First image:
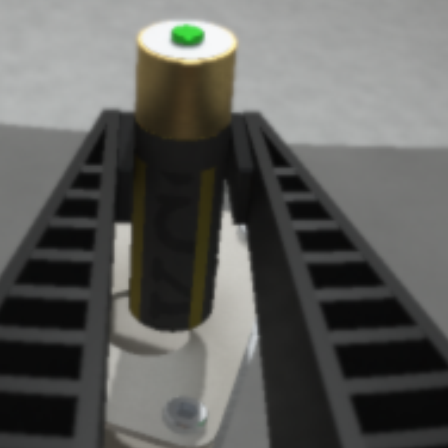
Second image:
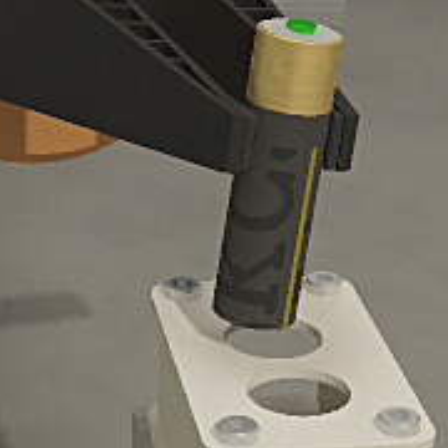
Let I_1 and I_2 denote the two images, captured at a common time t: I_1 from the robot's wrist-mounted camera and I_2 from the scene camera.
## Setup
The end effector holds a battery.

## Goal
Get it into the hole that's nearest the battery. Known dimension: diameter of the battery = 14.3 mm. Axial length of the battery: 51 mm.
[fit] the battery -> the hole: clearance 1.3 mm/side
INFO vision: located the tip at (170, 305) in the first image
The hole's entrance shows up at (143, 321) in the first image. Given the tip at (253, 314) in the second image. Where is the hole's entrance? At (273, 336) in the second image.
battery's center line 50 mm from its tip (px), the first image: (187, 38)
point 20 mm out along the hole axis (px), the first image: (163, 232)
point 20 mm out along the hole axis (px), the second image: (278, 227)
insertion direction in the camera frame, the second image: [-0.05, 0.96, 0.26]
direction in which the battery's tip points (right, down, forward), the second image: [-0.16, 0.96, 0.21]
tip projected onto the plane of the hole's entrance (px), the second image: (252, 340)
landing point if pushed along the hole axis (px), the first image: (165, 325)

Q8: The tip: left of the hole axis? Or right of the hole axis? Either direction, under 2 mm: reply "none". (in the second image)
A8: left

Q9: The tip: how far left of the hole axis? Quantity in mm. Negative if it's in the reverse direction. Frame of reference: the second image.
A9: 4

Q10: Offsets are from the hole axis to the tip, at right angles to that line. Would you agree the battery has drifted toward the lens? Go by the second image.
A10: Yes

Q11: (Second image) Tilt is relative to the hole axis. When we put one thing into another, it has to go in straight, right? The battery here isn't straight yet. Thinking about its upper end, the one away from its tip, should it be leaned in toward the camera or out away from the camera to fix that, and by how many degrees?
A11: In toward the camera, 3 degrees.

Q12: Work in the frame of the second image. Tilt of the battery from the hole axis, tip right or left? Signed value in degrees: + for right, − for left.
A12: -6

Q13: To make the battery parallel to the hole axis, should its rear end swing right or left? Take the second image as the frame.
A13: left

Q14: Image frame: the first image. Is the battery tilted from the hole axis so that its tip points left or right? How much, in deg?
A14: right, 7°
